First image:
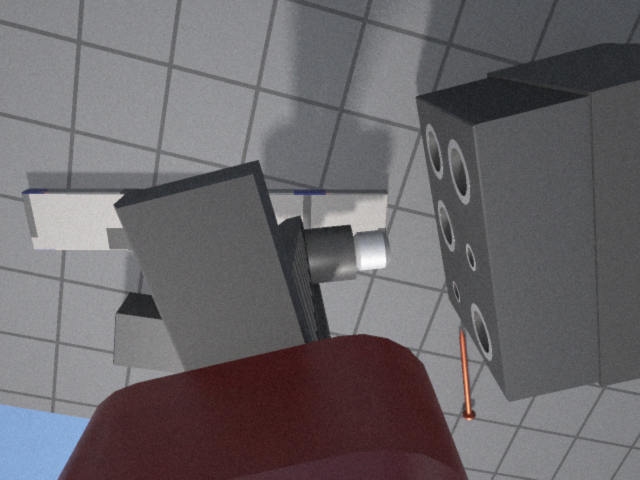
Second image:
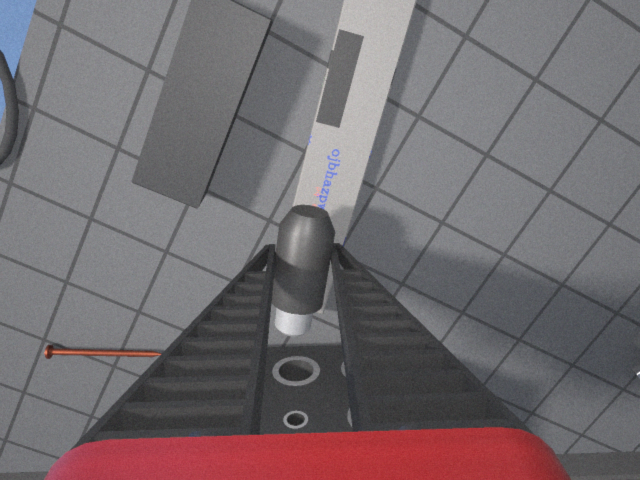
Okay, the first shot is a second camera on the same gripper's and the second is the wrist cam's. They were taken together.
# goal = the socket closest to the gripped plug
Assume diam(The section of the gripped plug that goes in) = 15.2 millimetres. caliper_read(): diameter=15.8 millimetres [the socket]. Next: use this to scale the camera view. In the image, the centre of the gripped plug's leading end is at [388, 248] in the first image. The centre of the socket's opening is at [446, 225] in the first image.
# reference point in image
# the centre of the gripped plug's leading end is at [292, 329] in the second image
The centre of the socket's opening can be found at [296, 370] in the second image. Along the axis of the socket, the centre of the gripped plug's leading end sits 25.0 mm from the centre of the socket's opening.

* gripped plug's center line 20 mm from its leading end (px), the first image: [337, 253]
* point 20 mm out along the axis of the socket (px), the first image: [397, 237]
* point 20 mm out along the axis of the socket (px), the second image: [295, 332]
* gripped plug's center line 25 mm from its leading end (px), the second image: [300, 276]
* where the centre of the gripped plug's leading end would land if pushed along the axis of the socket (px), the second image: [293, 378]
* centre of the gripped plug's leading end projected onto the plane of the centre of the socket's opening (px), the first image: [450, 233]
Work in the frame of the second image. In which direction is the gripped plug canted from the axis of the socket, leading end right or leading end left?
left
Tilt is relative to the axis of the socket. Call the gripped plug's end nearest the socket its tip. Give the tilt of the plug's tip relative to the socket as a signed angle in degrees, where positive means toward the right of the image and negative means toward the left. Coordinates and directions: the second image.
-9°
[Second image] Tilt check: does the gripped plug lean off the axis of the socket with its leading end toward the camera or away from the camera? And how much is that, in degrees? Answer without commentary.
away, 1°
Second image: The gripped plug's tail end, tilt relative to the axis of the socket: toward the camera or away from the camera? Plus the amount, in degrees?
toward, 1°
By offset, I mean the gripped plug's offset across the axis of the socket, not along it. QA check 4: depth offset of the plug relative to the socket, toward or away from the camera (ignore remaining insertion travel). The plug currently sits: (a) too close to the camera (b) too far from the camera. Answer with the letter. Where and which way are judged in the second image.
a
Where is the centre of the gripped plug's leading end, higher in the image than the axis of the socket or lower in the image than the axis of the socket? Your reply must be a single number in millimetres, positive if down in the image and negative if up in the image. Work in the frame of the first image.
3.3
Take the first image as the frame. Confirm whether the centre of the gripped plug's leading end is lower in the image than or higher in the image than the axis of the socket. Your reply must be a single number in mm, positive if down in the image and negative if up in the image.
3.3
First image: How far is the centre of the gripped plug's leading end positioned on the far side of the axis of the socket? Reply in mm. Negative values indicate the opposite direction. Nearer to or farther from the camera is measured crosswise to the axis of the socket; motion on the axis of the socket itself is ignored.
-4.4
